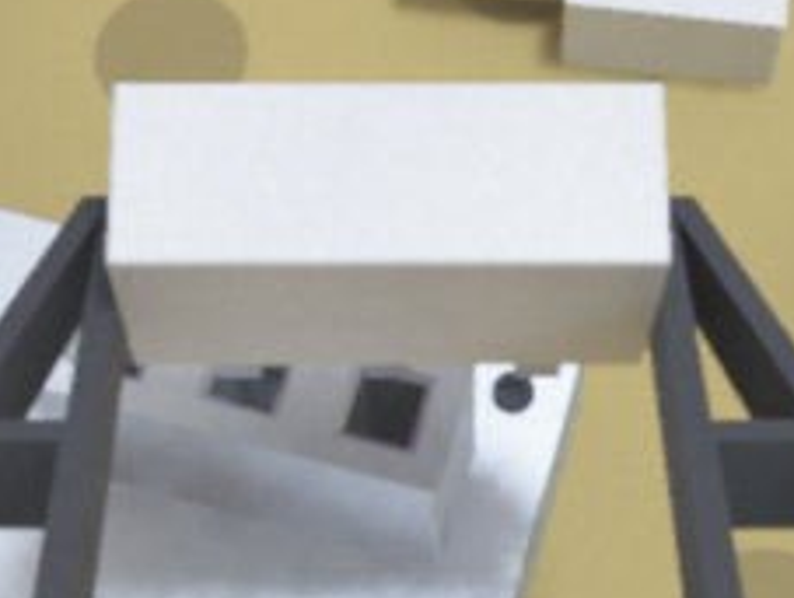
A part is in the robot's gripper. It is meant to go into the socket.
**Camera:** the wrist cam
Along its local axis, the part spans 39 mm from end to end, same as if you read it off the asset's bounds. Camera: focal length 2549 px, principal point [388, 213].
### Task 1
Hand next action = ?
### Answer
Tilt the part's upper end 3.5° farther from the camera, pivoting on its leading end. Roll it 16.2° clockwise, as seen from its upper end. Shift the part 11.5 mm left and 4.5 mm farther from the camera. Then push it straight in.
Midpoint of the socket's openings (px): [249, 369]
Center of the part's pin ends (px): [388, 356]
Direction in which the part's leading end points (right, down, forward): [0.00, 0.37, 0.93]
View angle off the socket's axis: 21.8°
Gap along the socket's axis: 9.3 mm
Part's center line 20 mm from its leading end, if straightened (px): [379, 255]
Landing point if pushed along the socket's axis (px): [391, 396]
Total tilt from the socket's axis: 3.7°
